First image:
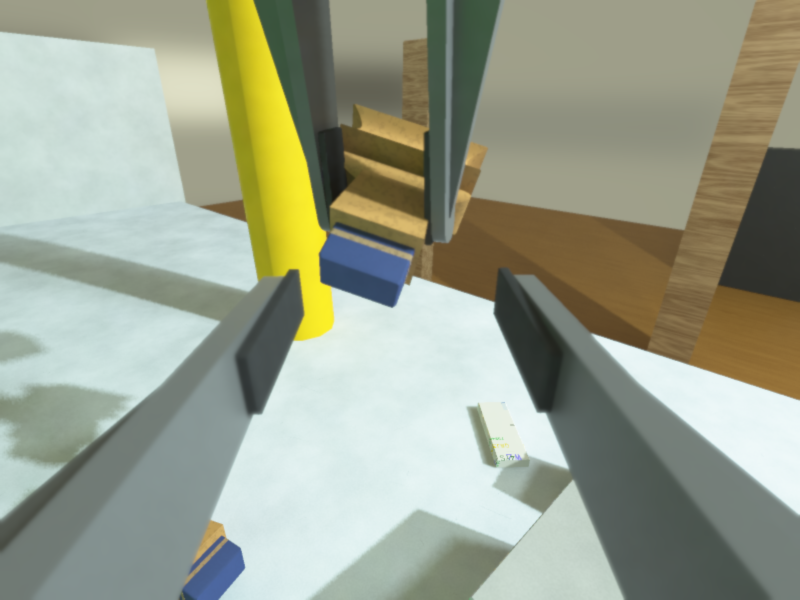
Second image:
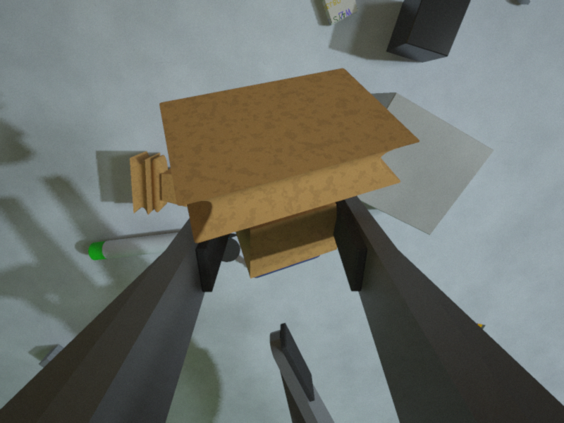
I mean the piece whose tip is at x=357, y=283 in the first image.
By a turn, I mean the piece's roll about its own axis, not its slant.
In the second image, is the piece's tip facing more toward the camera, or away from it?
Away

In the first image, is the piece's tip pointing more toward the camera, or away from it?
Toward

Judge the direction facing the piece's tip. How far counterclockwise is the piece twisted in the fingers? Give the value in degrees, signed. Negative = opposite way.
-20
